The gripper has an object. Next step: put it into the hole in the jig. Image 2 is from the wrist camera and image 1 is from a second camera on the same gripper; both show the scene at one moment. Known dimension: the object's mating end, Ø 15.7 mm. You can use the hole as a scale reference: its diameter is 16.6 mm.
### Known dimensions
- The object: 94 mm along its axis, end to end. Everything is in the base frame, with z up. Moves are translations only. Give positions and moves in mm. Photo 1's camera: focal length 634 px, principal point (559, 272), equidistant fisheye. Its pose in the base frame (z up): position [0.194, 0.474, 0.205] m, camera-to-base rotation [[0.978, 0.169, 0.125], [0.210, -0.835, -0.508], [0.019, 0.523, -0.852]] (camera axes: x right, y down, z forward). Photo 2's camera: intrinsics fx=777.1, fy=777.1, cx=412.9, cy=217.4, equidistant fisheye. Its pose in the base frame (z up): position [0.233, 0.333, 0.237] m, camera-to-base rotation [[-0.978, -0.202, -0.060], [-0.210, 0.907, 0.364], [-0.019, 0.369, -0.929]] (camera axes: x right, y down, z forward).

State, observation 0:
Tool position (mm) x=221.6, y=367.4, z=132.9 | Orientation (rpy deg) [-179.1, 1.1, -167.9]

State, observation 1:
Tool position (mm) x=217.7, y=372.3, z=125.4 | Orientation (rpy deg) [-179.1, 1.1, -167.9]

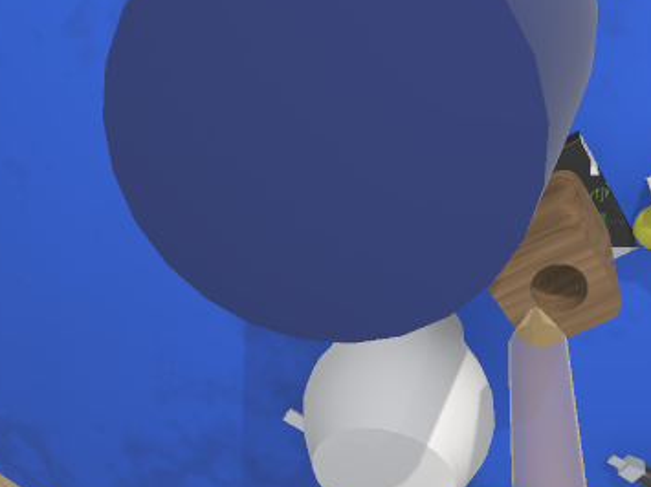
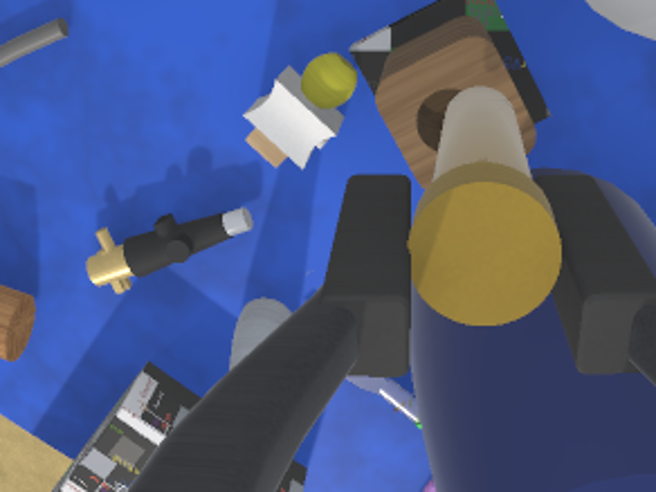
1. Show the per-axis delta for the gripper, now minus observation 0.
x=-3.9, y=4.9, z=-7.5
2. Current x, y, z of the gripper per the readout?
x=217.7, y=372.3, z=125.4
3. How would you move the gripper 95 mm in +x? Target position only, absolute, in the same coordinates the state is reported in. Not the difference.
x=312.7, y=372.3, z=125.4
